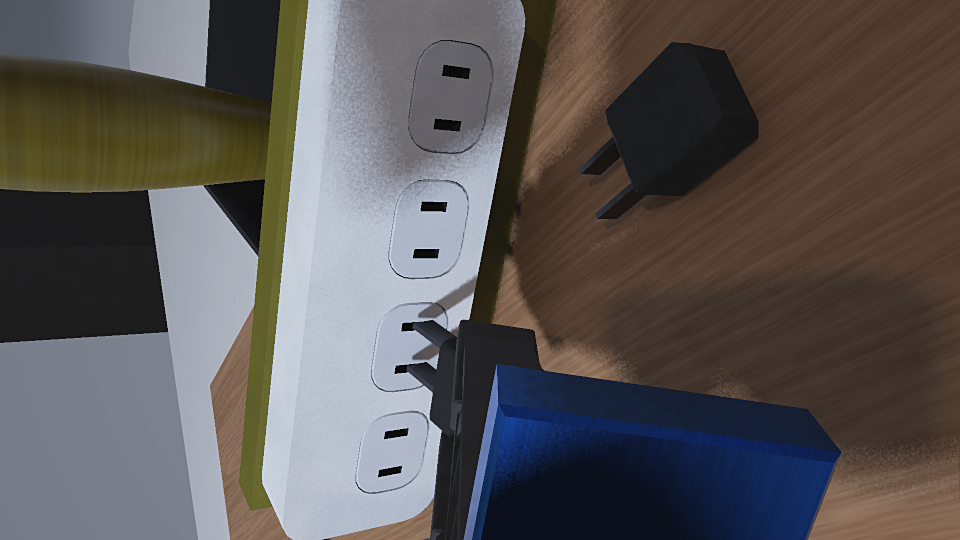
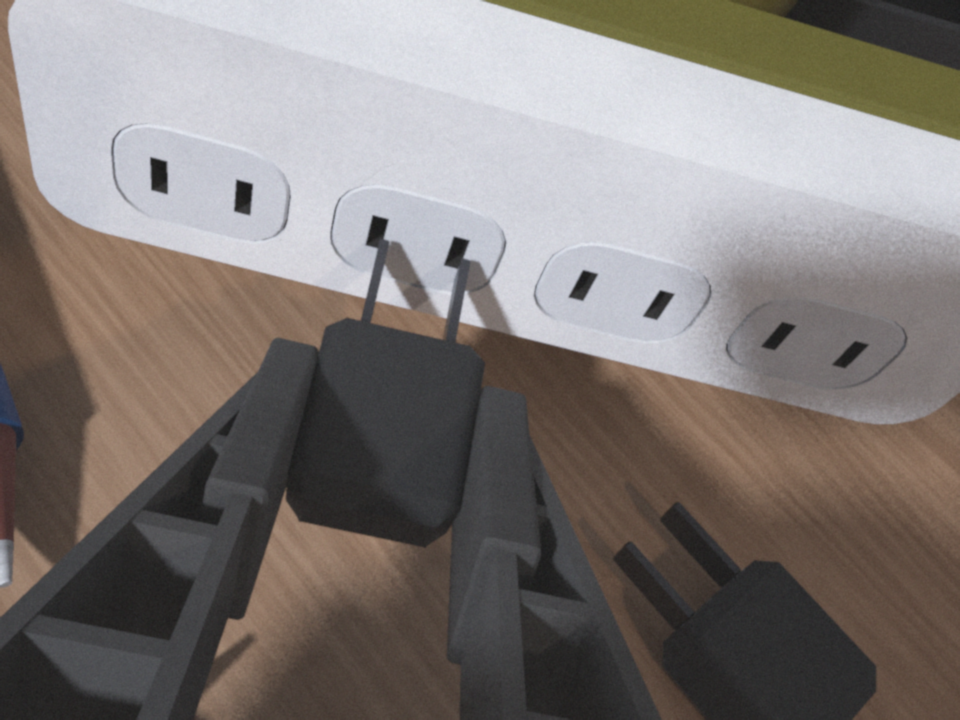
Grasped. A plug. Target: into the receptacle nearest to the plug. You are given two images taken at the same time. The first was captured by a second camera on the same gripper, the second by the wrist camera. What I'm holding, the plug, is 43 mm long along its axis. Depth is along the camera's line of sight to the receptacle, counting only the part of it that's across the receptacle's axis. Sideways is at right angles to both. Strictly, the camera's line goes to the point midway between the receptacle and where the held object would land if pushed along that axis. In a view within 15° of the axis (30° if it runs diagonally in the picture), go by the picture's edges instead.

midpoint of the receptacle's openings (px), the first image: (410, 347)
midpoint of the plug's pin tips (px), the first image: (418, 344)
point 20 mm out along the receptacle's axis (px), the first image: (445, 384)
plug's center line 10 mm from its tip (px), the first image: (440, 361)
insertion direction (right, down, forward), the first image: [-0.50, -0.37, 0.78]
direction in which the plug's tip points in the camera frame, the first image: [-0.61, -0.36, 0.70]
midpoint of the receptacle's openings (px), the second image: (416, 242)
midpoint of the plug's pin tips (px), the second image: (423, 258)
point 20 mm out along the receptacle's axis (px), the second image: (394, 346)
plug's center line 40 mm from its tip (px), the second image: (371, 501)
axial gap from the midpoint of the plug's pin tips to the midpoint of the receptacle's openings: 1.5 mm
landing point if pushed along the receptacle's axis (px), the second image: (424, 251)
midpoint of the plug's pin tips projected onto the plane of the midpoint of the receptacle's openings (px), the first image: (416, 342)
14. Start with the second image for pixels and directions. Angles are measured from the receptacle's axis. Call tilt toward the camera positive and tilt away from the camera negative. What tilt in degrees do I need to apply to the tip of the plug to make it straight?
-8°
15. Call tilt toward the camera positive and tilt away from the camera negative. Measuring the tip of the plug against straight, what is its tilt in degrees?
+8°
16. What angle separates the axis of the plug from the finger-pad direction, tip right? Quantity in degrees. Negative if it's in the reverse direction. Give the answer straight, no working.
0
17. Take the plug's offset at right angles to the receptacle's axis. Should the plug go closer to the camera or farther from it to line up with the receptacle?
Closer
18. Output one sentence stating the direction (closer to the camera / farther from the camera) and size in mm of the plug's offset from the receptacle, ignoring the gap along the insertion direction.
The plug is 1.6 mm farther from the camera.
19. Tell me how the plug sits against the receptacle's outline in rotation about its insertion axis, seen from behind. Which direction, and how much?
Counterclockwise, 2 degrees
